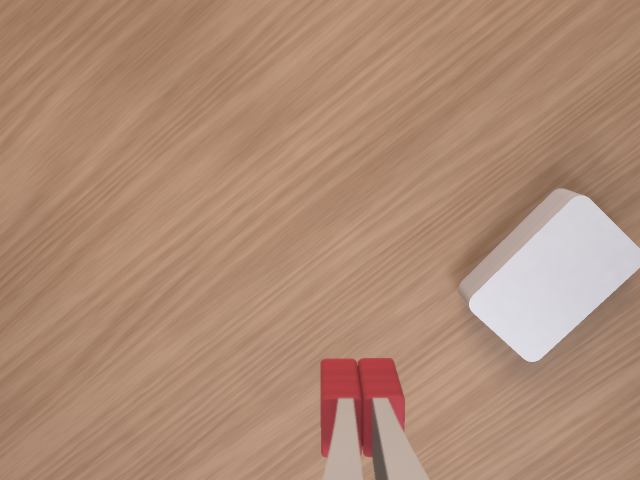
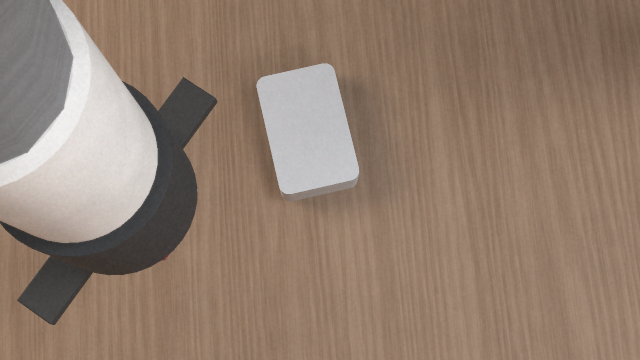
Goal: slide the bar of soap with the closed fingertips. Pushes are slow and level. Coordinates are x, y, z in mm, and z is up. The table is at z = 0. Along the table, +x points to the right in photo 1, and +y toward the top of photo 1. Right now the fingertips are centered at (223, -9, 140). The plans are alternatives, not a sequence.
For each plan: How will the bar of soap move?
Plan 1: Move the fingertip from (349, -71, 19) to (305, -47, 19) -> It slides, and turns clockwise by about 30° (seen from above).
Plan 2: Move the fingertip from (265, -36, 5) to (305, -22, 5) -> It slides along with almost no turn.
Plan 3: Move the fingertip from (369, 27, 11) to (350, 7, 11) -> It slides along with almost no turn.
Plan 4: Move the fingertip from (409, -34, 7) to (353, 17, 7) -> It slides, and turns counterclockwise by about 35° (seen from above).
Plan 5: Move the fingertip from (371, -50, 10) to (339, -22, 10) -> It slides along with almost no turn.
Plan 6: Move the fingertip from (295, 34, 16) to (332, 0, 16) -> It slides, and turns clockwise by about 25° (seen from above).
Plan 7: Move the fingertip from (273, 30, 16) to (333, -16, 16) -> It slides along with almost no turn.
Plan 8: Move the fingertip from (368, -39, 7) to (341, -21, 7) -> It slides along with almost no turn.
